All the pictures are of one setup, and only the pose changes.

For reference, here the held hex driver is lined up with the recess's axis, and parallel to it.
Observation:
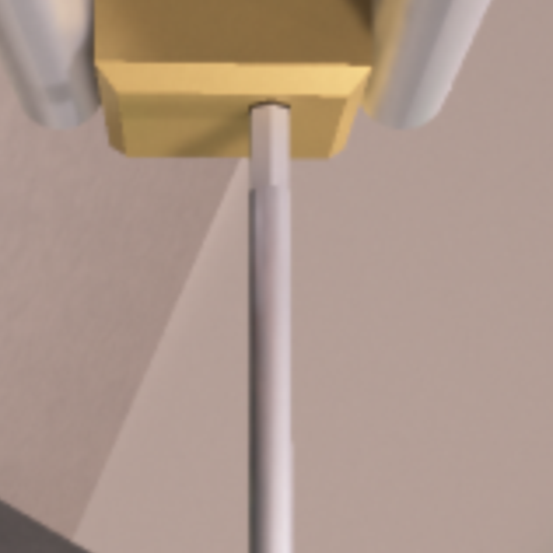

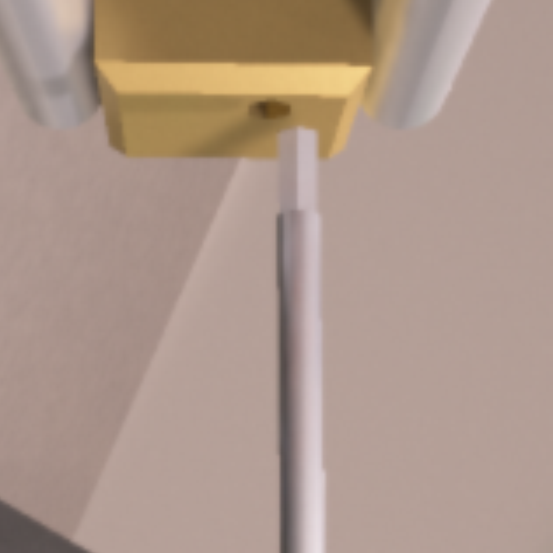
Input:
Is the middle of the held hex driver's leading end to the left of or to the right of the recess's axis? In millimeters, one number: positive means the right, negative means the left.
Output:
+3.3
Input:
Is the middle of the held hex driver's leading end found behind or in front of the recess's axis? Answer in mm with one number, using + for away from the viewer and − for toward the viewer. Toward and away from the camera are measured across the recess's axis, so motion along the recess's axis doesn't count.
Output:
-1.7
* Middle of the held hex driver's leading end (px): x=297, y=133
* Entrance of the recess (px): x=269, y=109
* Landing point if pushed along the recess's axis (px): x=297, y=103

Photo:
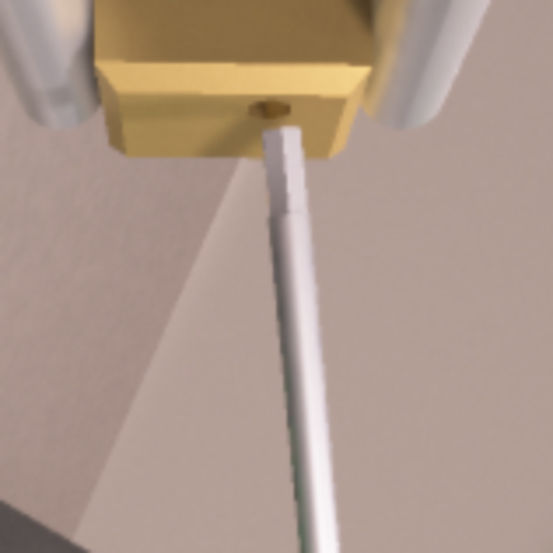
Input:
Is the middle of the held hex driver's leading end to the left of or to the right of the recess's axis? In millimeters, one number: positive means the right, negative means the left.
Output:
+1.3
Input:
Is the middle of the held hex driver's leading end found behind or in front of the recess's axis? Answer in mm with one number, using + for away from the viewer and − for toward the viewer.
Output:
-0.8
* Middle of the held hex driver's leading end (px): x=280, y=128
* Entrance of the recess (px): x=269, y=109
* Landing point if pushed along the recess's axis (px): x=280, y=106

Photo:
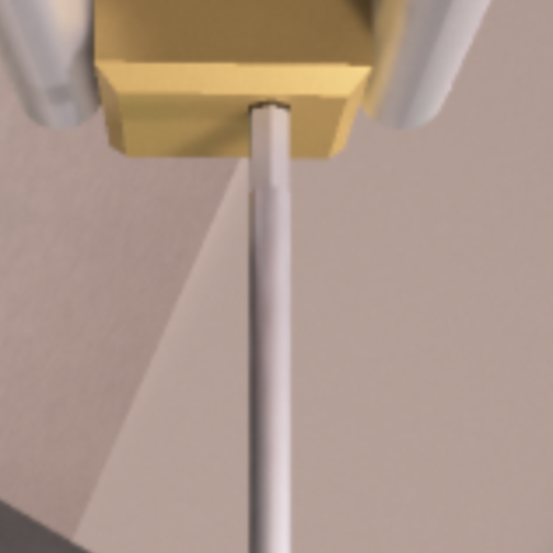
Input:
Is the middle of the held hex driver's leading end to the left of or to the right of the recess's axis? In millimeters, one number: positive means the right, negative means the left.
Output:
0.0
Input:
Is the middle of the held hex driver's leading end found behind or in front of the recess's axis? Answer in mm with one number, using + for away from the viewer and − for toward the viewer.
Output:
+0.3
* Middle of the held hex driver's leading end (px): x=269, y=112
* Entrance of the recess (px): x=269, y=109
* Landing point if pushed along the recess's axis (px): x=269, y=111

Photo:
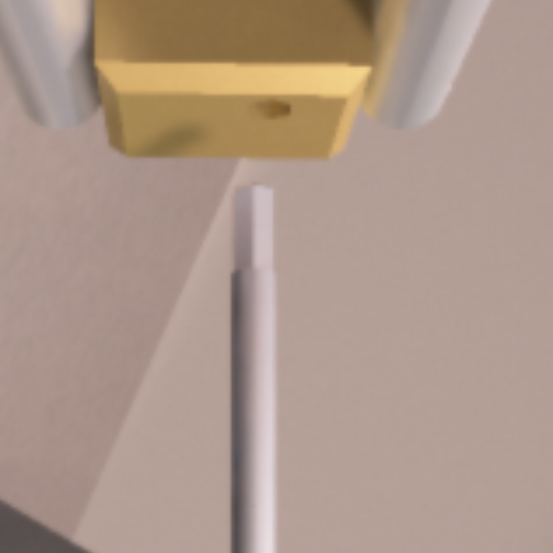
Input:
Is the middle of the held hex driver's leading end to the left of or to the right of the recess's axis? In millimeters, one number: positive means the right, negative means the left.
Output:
-2.0
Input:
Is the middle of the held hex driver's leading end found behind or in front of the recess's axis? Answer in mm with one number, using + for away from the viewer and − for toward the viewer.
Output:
-4.0
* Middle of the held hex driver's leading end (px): x=252, y=189
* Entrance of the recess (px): x=269, y=109
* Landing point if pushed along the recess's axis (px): x=252, y=95

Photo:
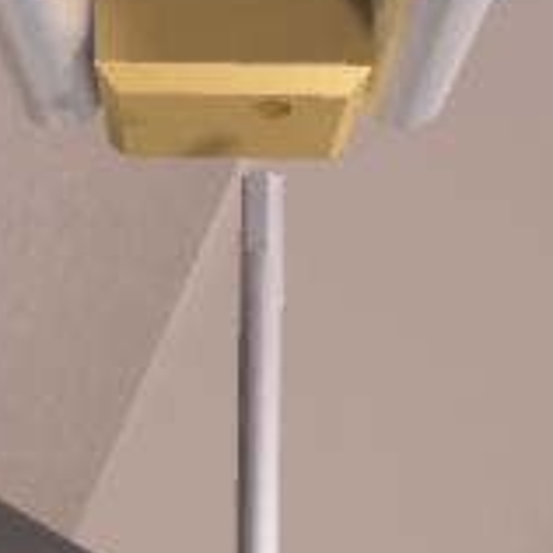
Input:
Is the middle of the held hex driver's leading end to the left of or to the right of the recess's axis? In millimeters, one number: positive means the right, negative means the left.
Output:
-0.9
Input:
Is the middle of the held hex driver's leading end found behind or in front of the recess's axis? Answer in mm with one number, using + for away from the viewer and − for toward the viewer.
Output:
+2.8
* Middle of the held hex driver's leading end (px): x=261, y=174
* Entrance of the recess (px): x=269, y=109
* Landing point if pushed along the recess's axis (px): x=261, y=119

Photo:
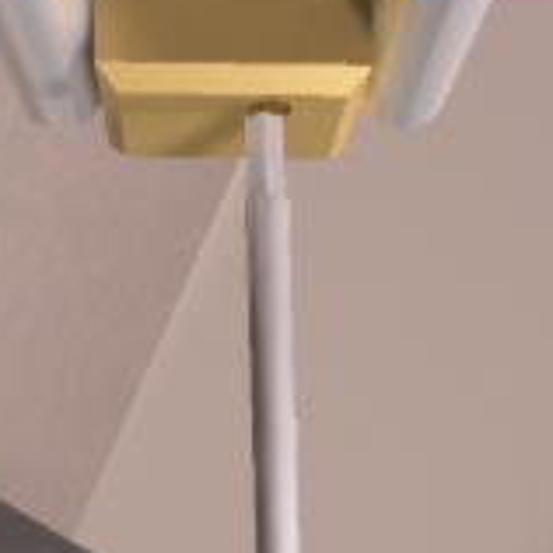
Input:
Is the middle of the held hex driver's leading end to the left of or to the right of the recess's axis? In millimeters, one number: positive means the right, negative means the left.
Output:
-0.7
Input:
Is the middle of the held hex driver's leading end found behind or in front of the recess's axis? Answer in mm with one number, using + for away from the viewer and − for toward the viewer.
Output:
-1.4
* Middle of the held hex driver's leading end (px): x=263, y=119
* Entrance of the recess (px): x=269, y=109
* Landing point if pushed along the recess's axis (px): x=263, y=105

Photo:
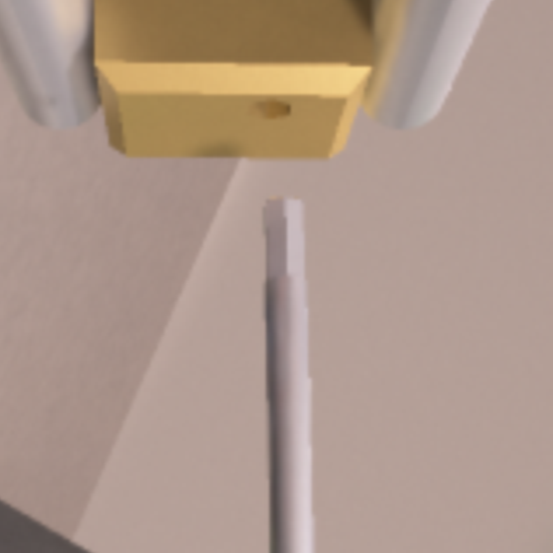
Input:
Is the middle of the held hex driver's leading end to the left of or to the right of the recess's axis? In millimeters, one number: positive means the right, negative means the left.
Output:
+1.7
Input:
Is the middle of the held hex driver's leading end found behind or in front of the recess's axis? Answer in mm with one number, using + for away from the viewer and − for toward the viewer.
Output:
+2.1
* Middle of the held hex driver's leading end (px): x=283, y=202
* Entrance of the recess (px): x=269, y=109
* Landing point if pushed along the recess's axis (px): x=283, y=117
